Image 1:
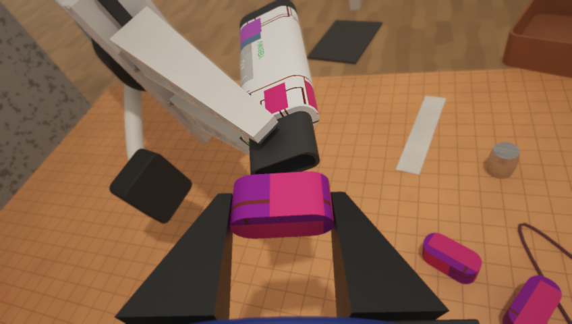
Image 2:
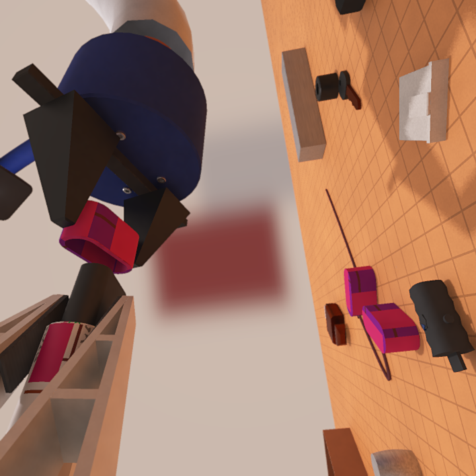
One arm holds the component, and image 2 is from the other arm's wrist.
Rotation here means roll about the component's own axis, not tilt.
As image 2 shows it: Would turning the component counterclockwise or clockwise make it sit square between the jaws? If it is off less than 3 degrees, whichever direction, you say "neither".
counterclockwise
